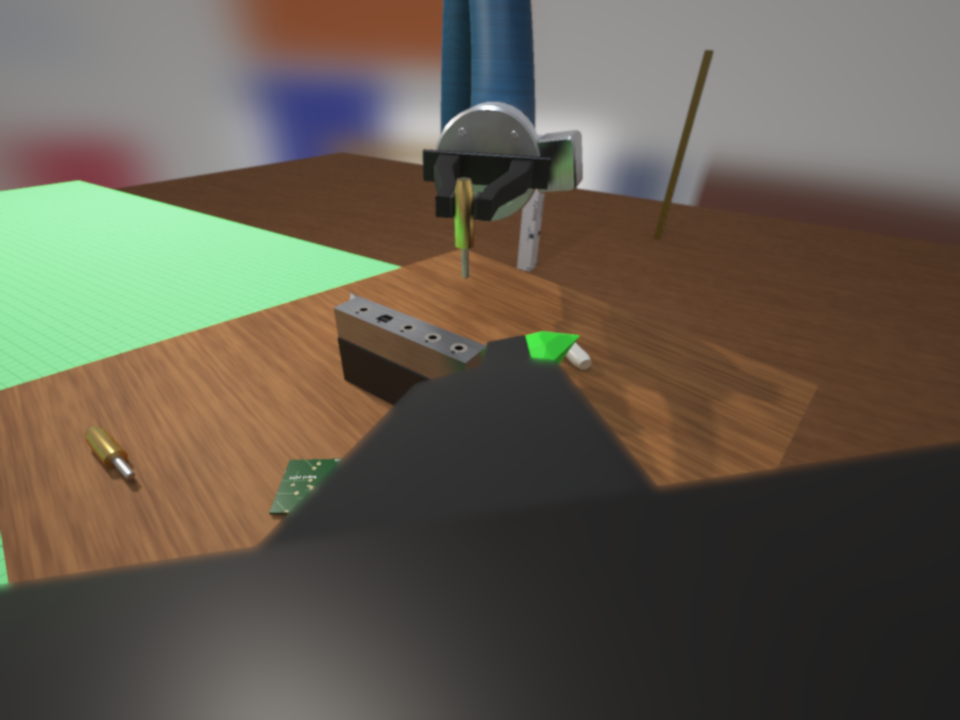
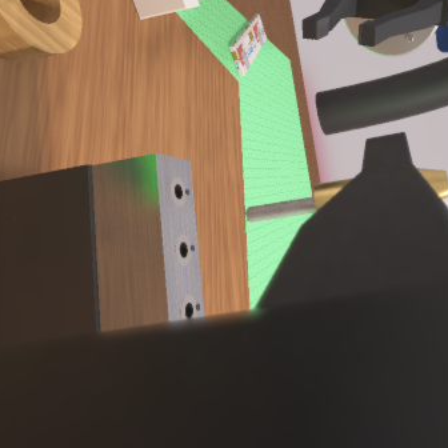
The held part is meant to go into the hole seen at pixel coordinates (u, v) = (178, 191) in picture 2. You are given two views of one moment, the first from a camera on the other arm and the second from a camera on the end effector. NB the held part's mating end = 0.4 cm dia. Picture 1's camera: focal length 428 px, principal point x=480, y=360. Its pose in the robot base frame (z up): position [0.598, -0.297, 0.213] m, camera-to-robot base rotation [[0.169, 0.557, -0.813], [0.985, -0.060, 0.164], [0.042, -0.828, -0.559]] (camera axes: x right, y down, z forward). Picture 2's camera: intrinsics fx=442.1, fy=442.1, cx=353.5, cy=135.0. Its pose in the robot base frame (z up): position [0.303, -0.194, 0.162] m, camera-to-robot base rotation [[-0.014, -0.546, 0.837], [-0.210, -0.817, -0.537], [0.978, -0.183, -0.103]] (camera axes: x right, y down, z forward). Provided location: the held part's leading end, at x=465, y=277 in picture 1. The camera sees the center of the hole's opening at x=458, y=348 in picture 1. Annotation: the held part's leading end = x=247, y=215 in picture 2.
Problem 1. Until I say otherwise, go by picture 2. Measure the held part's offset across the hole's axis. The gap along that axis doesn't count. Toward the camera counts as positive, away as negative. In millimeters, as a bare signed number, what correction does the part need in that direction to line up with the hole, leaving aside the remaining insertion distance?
-23

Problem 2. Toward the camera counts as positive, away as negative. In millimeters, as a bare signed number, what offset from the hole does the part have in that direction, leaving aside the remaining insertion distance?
23

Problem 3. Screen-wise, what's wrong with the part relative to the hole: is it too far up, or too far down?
It's too far down on the screen.
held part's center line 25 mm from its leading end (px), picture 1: x=464, y=231
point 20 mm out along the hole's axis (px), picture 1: x=459, y=314
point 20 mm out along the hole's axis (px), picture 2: x=239, y=180
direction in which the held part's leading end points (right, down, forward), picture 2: [-0.99, 0.16, 0.05]
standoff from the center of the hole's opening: 29 mm
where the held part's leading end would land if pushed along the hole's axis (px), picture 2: x=138, y=234
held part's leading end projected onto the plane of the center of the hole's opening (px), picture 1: x=464, y=325

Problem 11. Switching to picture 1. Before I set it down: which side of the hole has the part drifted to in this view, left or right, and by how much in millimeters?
Right, 3 millimeters

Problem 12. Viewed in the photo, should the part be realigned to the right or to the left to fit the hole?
Left
